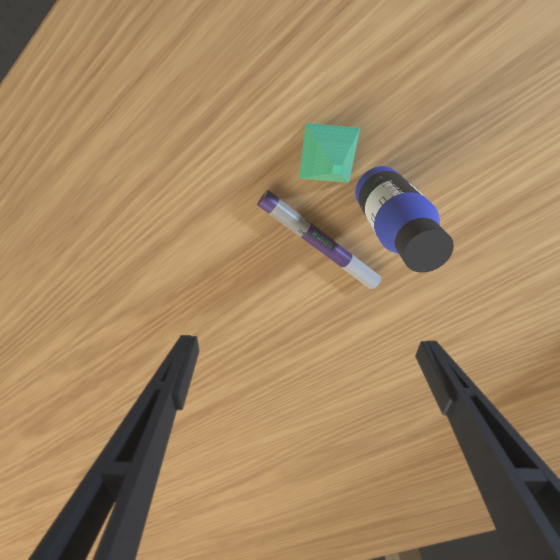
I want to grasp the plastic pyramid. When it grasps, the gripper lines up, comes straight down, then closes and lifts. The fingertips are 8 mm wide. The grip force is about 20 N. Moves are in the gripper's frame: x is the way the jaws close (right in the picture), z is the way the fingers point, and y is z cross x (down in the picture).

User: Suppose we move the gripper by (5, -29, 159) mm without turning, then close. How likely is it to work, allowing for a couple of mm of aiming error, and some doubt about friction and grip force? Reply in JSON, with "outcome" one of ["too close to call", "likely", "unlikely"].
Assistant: {"outcome": "likely"}

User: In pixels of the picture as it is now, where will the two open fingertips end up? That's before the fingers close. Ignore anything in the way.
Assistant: (246, 161) and (358, 165)

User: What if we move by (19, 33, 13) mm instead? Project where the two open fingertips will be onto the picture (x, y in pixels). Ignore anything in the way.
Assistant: (253, 373) and (429, 377)

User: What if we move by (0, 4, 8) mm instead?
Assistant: (204, 335) and (407, 339)

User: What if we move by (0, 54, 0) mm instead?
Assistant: (211, 424) and (387, 427)

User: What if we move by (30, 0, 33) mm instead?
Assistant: (277, 293) and (453, 297)

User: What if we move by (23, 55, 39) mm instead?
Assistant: (263, 363) and (406, 366)

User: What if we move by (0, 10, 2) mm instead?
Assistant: (202, 357) and (408, 361)

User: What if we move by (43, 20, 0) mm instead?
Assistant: (307, 380) and (505, 384)
